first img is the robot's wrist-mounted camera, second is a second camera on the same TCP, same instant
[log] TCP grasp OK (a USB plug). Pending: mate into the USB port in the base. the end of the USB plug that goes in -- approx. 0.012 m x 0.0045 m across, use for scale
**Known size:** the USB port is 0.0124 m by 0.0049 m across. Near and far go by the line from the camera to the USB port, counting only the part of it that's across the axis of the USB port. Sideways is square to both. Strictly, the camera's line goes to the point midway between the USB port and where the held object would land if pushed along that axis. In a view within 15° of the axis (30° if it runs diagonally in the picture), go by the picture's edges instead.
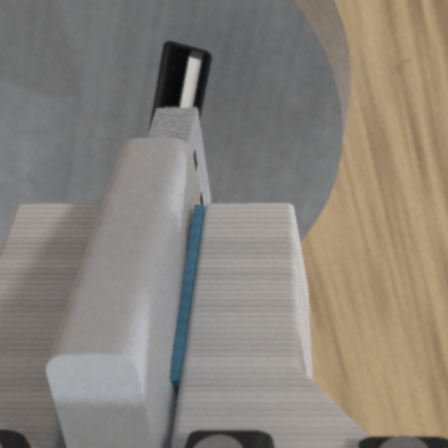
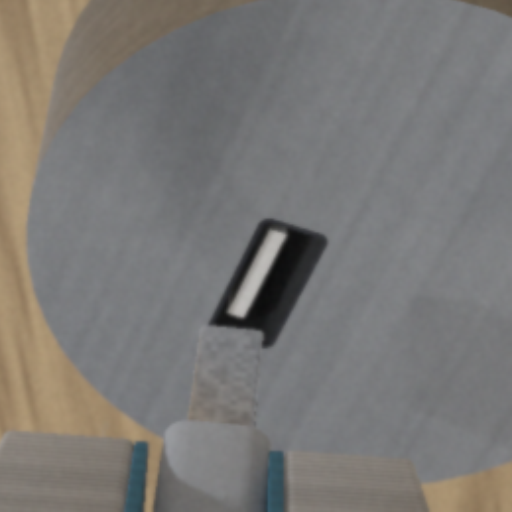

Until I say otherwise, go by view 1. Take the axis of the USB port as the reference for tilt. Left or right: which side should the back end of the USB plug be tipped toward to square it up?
Left
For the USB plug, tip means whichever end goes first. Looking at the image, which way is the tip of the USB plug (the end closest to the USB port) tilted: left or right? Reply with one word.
left
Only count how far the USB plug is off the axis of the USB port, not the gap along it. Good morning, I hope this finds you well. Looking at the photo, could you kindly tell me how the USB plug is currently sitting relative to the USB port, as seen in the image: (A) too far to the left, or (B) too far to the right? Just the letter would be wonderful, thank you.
B
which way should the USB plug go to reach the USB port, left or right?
left
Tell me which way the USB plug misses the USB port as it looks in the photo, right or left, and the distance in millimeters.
Right, 2.9 millimeters
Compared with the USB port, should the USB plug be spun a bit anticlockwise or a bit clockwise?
clockwise
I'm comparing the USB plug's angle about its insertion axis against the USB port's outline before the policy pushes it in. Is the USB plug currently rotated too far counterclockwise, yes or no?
Yes.
